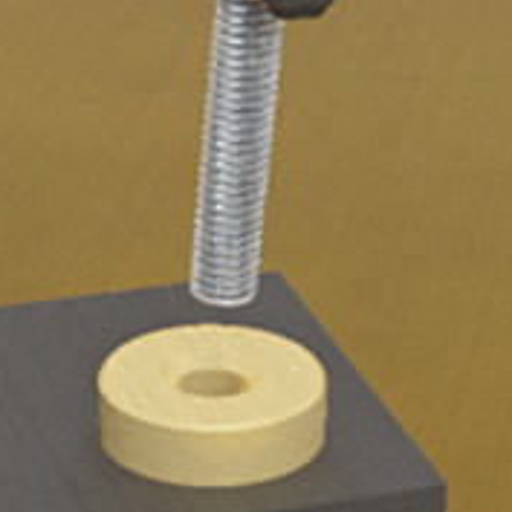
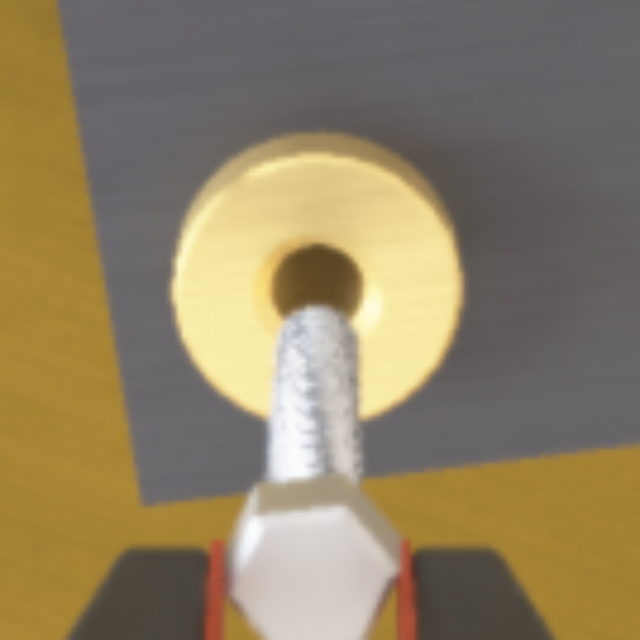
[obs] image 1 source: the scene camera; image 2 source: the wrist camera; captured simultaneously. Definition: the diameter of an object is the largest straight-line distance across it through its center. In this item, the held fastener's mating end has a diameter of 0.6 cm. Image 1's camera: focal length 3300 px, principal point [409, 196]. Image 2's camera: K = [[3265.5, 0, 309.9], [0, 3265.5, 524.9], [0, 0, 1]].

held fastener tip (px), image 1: [222, 291]
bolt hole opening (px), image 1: [212, 373]
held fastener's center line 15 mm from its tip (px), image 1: [237, 135]
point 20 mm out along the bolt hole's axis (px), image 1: [215, 167]
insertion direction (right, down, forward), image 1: [-0.04, 0.91, 0.40]
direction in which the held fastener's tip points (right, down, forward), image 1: [-0.11, 0.91, 0.40]
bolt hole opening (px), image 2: [317, 295]
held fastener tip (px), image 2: [318, 345]
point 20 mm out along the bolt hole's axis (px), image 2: [318, 397]
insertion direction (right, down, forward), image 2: [0.00, -0.40, 0.92]
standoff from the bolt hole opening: 8.0 mm
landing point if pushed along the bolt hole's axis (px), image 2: [318, 305]
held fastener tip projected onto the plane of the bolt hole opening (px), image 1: [221, 373]

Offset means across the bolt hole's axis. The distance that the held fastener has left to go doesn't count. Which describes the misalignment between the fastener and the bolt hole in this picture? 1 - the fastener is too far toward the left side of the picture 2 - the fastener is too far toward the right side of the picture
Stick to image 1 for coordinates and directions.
2

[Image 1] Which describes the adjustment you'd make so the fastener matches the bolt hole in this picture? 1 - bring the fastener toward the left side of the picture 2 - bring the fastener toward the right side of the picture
1

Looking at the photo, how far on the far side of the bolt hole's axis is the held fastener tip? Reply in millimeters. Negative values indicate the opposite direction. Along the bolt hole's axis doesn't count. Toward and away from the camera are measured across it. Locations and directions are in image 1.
0.2

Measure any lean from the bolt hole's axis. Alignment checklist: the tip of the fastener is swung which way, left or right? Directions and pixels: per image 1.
left

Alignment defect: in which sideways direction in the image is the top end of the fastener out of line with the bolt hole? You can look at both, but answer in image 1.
Right
